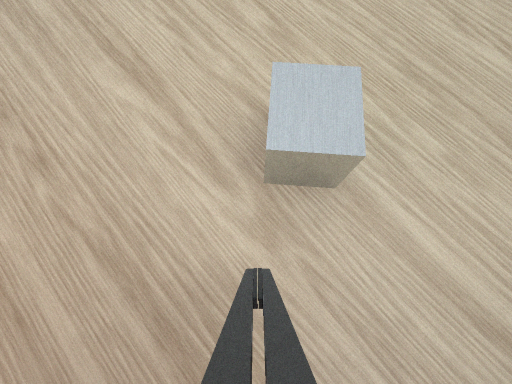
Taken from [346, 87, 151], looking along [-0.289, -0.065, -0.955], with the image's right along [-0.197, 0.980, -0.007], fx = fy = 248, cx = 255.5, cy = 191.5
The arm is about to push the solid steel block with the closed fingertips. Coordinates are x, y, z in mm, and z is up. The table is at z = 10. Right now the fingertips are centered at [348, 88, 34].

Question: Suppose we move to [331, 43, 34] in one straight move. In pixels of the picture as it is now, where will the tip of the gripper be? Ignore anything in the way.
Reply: [173, 216]

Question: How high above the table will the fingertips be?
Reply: 24 mm

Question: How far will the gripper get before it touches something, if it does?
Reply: All the way

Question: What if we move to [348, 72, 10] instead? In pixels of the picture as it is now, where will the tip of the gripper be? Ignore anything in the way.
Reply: [230, 265]

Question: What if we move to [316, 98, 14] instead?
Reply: [287, 216]
